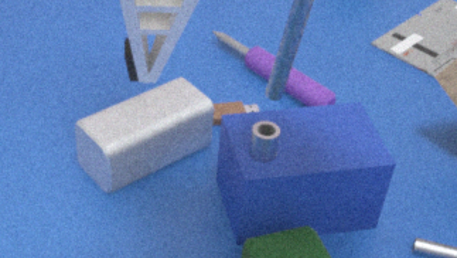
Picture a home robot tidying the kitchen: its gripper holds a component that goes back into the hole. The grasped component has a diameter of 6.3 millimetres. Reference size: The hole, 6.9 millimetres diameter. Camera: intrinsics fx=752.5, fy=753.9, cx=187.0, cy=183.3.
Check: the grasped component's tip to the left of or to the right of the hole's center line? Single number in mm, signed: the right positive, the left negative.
0.7
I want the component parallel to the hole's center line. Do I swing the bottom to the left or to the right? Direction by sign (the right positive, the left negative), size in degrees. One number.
7
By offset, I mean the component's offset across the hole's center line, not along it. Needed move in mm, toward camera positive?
2.5 mm
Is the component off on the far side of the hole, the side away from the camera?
Yes
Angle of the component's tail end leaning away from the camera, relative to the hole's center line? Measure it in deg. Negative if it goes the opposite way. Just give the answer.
-3
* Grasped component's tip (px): (273, 94)
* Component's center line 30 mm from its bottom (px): (295, 26)
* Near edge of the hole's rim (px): (265, 135)
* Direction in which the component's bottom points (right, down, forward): [-0.15, 0.66, 0.74]
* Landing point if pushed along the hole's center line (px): (268, 125)
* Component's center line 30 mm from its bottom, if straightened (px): (284, 21)
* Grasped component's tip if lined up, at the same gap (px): (270, 98)
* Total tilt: 8°
